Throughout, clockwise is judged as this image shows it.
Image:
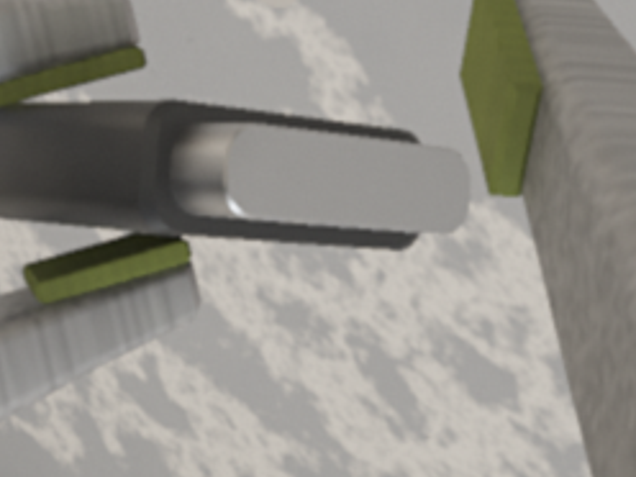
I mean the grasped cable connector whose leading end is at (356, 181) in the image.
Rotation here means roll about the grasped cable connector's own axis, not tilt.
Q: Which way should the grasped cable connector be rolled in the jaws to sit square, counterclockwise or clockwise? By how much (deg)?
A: counterclockwise, 21.9 degrees
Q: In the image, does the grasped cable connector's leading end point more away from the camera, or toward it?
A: toward
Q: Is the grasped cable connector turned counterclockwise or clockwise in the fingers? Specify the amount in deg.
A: clockwise, 21.9 degrees
